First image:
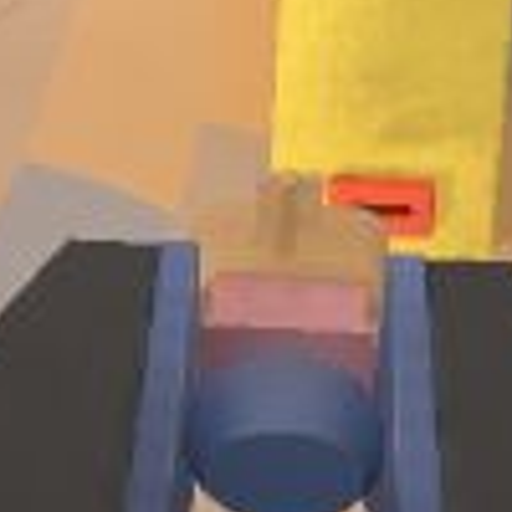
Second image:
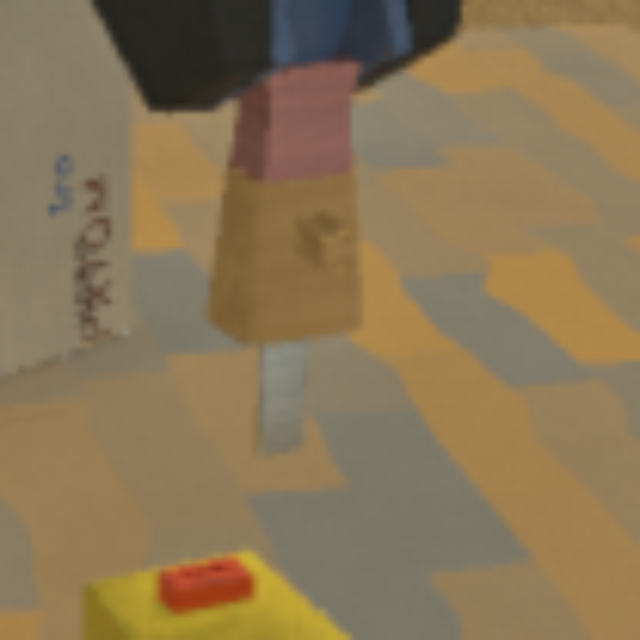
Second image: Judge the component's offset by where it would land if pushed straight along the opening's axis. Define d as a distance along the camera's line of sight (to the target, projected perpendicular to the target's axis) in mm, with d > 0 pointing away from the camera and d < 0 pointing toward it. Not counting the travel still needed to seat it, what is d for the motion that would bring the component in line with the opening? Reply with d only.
-3.6
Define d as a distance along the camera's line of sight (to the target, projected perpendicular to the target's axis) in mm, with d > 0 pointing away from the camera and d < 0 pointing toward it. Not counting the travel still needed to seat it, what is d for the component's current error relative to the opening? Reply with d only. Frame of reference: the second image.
3.6
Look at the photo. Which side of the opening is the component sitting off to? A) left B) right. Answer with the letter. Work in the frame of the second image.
B
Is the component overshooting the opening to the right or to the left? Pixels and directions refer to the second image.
right
